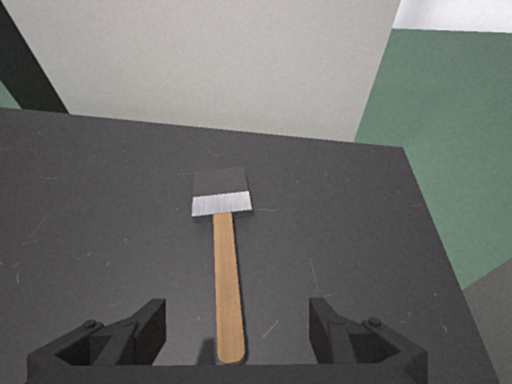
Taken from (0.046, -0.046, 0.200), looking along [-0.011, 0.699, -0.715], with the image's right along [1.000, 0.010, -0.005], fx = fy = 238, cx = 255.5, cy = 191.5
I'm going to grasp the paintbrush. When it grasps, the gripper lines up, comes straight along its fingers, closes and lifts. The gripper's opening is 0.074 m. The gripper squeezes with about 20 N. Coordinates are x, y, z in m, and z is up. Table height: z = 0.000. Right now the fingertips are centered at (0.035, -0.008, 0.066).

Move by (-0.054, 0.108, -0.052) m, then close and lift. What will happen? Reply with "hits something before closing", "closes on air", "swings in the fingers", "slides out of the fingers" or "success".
hits something before closing

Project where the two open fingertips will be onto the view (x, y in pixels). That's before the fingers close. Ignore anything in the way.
(156, 217) and (230, 216)

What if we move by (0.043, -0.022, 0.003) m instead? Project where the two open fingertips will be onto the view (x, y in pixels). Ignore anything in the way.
(247, 371) and (414, 370)
